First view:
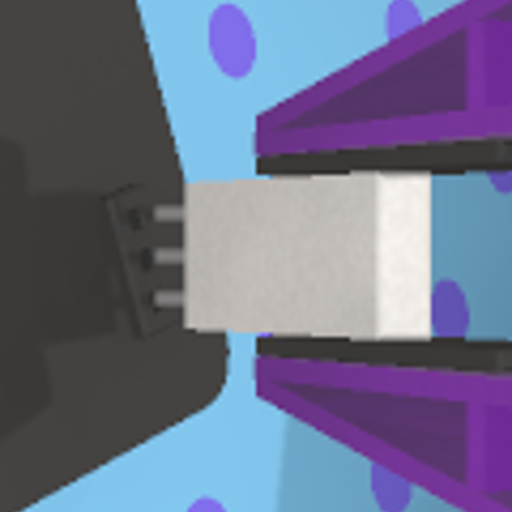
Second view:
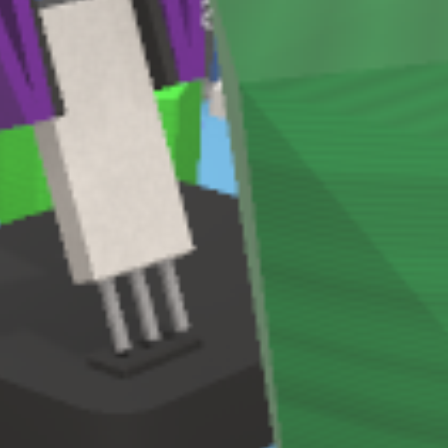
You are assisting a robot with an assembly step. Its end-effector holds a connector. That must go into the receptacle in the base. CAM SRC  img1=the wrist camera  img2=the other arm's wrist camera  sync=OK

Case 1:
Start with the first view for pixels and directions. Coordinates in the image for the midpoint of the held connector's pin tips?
(162, 256)

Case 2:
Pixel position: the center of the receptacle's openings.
(147, 259)

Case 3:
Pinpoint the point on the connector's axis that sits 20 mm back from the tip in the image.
(297, 256)

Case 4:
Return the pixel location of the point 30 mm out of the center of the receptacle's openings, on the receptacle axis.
(459, 214)

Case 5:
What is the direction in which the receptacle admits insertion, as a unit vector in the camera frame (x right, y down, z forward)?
[-0.72, 0.11, 0.69]

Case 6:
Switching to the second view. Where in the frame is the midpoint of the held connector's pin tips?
(153, 339)

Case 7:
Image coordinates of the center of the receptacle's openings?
(145, 343)

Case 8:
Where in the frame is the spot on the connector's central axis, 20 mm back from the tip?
(101, 141)

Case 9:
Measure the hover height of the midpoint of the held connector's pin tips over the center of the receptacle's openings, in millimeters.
0.8 mm

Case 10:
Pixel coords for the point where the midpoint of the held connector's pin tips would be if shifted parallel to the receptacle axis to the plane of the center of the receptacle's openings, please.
(152, 346)

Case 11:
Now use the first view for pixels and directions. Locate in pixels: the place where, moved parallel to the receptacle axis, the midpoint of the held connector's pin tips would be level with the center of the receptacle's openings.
(154, 257)

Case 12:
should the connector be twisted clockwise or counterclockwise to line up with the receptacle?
counterclockwise

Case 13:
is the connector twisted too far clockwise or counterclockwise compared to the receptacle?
clockwise

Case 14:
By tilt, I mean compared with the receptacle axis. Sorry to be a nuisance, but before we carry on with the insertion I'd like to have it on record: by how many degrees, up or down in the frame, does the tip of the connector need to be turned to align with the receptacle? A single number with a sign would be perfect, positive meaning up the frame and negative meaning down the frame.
-4.2°

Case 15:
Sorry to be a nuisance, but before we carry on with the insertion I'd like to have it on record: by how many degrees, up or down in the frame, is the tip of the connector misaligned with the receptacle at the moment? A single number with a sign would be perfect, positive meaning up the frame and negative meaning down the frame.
+4.2°

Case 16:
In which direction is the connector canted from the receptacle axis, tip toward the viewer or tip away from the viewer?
Away

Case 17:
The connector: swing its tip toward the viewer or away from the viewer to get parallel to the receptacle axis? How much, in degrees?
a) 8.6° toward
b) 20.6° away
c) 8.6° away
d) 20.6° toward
d
